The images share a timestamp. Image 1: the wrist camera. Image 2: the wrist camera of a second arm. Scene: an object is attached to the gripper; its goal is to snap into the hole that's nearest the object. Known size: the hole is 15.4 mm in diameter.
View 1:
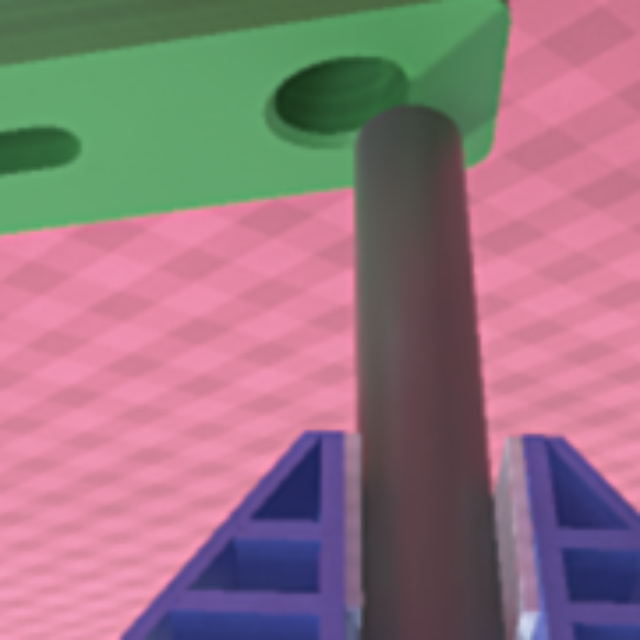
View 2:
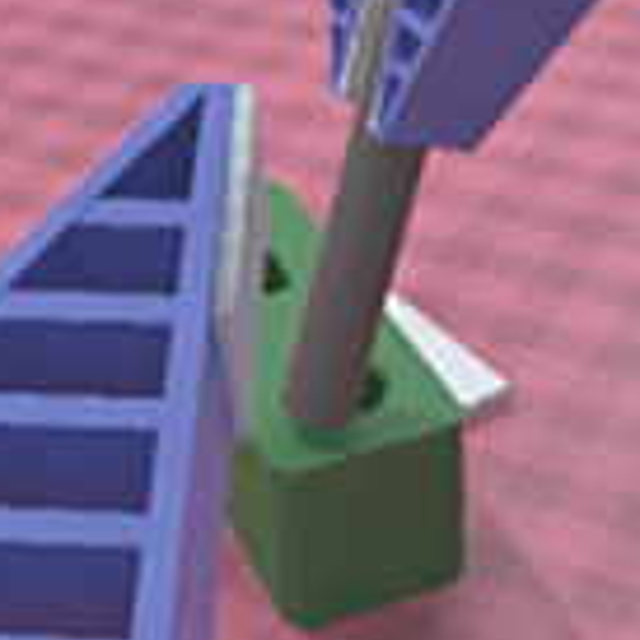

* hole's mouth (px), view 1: (342, 105)
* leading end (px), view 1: (408, 150)
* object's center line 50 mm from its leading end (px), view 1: (423, 492)
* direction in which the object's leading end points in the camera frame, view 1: [0.07, -0.79, 0.61]
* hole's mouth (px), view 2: (341, 384)
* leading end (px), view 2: (317, 408)
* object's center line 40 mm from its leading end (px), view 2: (378, 182)
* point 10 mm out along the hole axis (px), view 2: (338, 336)
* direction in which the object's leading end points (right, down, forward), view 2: [-0.23, 0.93, 0.29]
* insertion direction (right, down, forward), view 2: [0.06, 0.86, 0.50]
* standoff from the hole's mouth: 2.4 mm
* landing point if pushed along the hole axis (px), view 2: (317, 420)
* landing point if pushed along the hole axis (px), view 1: (405, 132)
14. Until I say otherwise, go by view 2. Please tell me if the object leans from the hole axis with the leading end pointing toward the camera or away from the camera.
toward
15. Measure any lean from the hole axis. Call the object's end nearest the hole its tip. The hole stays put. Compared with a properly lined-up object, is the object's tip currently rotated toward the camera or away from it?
The tip is rotated 13° toward the camera.
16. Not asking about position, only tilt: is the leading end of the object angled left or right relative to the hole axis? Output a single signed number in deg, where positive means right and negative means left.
-17
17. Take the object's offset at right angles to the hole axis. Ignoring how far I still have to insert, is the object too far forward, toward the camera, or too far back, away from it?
It's too far forward.
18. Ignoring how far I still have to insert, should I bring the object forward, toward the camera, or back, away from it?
I should bring it back.
